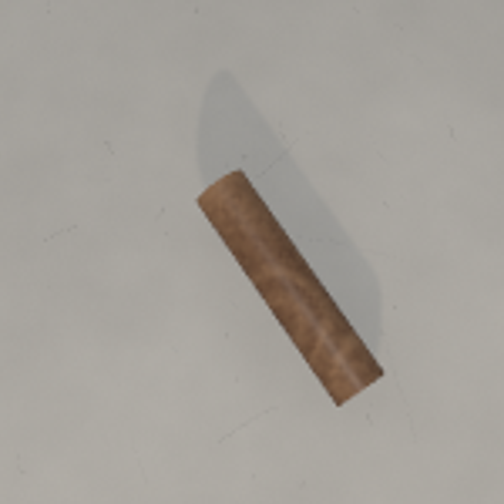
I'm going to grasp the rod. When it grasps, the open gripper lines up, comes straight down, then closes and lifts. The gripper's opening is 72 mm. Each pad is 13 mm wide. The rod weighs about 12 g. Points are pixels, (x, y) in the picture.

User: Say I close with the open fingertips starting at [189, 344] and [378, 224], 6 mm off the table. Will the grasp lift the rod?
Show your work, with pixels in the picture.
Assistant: Way in: clear.
The fingers overlap it by 12 mm from their tips.
Width at the pads: 18 mm
Once gripped, the pads press on it head-on.
Weight: about 12 g
Center of mass: [288, 286], 1 mm horizontally from the middle of where it's gripped
The pads can hold that.
Answer: Yes
